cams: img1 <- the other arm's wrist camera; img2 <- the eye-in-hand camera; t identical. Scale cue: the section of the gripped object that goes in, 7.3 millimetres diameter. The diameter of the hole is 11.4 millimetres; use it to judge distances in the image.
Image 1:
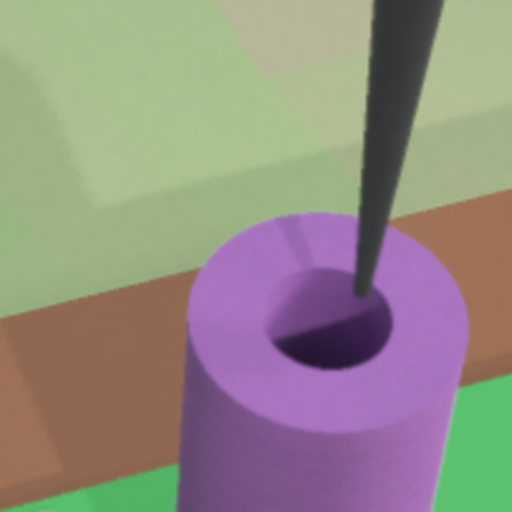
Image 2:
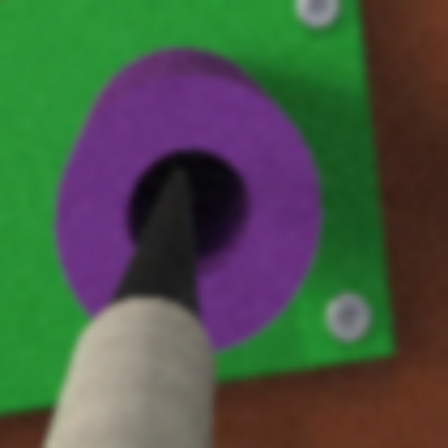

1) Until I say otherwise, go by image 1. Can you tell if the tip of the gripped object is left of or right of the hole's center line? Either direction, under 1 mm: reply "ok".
right
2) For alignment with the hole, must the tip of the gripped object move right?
no
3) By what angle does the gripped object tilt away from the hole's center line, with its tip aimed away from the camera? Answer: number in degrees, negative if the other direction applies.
-7
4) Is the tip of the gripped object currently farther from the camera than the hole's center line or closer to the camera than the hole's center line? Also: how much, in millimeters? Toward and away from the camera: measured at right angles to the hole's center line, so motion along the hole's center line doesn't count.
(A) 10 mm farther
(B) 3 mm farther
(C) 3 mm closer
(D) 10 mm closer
C
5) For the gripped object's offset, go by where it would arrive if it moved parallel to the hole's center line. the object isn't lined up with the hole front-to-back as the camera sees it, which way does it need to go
back, away from the camera
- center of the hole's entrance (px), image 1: (327, 318)
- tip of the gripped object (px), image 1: (361, 293)
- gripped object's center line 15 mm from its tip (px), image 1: (383, 157)
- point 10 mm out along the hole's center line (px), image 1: (337, 245)
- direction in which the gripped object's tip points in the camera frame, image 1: [-0.02, 0.72, 0.70]
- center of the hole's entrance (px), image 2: (189, 213)
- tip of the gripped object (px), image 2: (179, 178)
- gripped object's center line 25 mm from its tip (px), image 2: (163, 262)
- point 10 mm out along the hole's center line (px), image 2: (191, 230)
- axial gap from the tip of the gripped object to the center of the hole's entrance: 8 mm
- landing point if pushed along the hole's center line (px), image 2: (177, 168)
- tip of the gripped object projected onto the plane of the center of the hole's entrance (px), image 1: (352, 352)
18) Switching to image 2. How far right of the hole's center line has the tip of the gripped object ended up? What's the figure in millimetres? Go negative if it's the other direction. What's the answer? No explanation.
-1
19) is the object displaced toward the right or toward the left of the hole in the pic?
toward the left
